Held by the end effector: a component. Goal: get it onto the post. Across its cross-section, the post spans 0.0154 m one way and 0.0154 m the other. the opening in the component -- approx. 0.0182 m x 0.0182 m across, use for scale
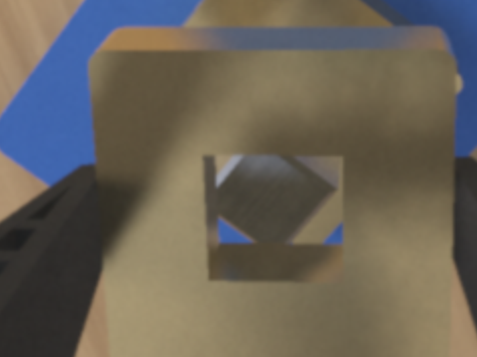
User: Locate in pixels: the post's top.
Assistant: (265, 198)
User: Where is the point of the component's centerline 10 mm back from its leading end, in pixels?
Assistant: (274, 215)
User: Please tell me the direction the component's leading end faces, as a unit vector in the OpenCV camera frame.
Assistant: [0.07, -0.27, 0.96]
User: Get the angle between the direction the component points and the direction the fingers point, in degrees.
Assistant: 6 deg
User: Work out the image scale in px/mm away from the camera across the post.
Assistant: 6.0
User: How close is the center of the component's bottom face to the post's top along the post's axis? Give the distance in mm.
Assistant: 5.6 mm
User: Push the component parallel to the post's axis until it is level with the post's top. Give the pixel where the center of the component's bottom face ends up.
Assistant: (283, 168)
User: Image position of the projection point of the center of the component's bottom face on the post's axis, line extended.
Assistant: (261, 216)
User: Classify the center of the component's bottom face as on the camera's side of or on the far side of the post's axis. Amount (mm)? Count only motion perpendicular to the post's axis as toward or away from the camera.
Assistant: Camera's side, 5.5 mm
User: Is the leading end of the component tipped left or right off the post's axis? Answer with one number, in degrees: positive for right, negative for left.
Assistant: -1
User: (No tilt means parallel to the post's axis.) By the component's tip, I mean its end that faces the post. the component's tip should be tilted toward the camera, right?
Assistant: yes
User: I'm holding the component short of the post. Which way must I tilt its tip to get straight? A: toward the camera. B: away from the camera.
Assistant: A
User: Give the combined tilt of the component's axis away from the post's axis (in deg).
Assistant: 3 deg
